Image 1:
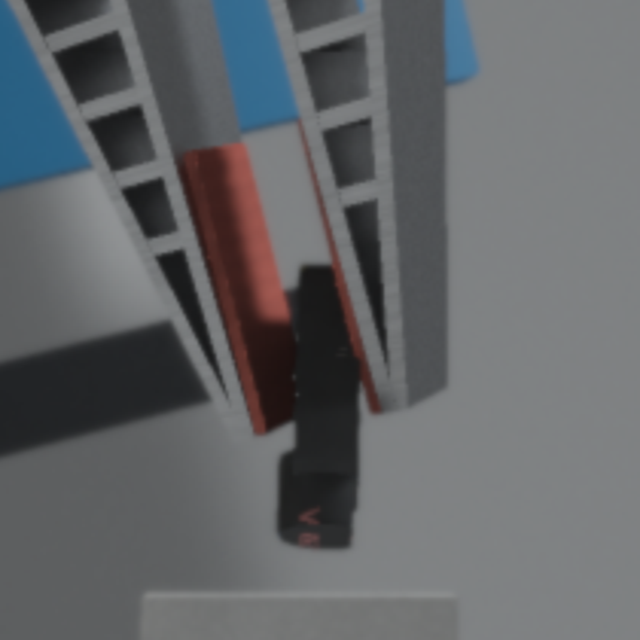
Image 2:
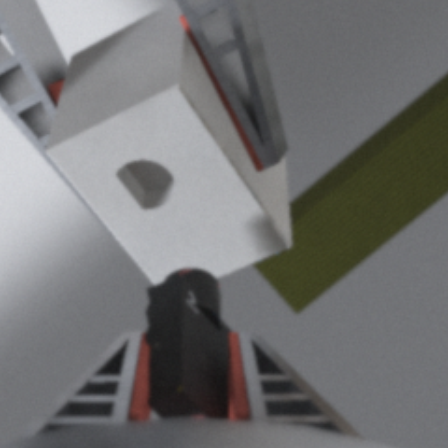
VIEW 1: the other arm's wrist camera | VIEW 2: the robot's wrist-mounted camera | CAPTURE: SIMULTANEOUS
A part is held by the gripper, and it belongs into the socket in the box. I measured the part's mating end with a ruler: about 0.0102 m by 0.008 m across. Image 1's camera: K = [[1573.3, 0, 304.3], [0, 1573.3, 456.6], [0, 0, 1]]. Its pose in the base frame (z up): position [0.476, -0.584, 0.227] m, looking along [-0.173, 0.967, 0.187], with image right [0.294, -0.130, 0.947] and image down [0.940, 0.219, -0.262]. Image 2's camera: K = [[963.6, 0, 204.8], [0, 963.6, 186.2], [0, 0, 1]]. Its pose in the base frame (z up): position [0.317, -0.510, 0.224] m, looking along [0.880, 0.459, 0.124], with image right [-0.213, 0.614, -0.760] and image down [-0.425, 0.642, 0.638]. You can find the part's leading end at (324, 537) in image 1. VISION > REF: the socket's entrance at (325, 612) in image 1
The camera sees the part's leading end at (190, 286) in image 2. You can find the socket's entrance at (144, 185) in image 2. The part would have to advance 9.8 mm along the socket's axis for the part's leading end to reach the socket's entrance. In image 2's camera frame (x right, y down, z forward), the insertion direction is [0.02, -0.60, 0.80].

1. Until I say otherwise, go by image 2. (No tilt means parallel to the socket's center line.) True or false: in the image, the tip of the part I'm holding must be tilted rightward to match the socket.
True
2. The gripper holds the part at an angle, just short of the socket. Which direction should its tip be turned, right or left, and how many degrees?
Right, 2 degrees
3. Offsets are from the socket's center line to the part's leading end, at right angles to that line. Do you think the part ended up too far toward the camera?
No
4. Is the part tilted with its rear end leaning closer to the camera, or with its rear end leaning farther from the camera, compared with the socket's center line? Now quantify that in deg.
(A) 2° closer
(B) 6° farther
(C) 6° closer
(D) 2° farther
B
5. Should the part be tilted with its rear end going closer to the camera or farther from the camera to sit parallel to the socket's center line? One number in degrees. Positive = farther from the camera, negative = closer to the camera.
-6
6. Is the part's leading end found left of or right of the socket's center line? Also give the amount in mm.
Right, 9 mm
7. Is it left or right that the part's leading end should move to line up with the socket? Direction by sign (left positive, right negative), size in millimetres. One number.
9
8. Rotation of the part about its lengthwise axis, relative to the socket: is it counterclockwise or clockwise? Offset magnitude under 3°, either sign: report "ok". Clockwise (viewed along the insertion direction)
ok
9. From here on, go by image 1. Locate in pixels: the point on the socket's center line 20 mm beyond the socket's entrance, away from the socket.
(324, 402)
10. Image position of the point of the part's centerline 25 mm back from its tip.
(329, 317)
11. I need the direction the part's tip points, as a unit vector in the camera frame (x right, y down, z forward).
[-0.03, 0.94, -0.33]
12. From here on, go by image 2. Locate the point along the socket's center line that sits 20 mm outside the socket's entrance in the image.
(134, 262)
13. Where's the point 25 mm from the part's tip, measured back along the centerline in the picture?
(190, 410)
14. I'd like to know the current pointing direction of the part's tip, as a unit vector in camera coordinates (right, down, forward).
[-0.01, -0.68, 0.74]
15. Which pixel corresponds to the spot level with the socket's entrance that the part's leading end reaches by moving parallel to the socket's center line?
(192, 249)
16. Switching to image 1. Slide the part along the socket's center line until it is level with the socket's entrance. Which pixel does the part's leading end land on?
(325, 632)
